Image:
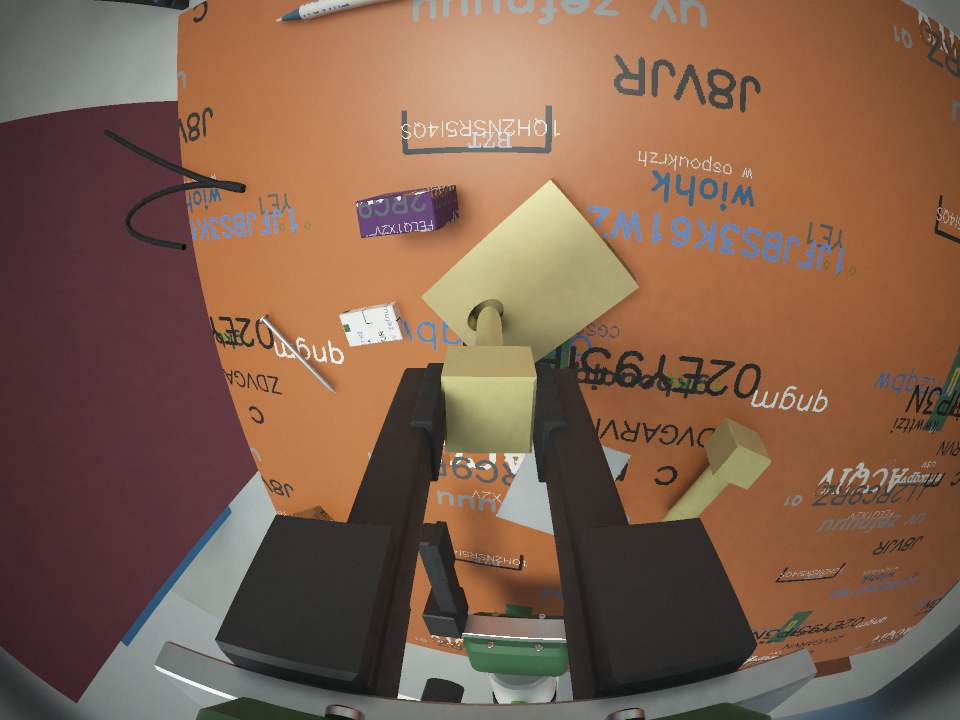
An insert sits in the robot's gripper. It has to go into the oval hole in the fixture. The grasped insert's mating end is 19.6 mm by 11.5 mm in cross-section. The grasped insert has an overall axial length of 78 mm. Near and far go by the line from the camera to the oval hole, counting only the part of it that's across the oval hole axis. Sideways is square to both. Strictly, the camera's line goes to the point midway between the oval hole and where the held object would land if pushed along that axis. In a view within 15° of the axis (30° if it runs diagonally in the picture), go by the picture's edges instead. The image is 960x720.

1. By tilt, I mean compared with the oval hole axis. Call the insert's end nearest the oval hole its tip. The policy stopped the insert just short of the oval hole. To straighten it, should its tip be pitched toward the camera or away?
Its tip should be pitched toward the camera.

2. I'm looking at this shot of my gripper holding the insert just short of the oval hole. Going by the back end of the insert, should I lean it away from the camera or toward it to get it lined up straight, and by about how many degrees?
Away from the camera, 7°

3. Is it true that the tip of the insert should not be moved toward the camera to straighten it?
No

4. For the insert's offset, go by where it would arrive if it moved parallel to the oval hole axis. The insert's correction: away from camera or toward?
Toward the camera.

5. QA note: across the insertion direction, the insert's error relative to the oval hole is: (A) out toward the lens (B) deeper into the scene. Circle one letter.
B

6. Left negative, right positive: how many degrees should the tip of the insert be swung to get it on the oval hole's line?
9°

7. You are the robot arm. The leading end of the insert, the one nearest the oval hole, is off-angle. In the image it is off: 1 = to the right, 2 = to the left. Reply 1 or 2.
2

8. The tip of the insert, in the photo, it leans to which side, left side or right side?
left

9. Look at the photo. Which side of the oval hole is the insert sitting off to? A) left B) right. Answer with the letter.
B

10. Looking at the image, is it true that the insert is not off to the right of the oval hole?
No

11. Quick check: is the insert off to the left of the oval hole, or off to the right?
It's off to the right.

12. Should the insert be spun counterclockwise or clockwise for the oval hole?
Clockwise

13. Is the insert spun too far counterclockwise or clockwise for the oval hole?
Counterclockwise
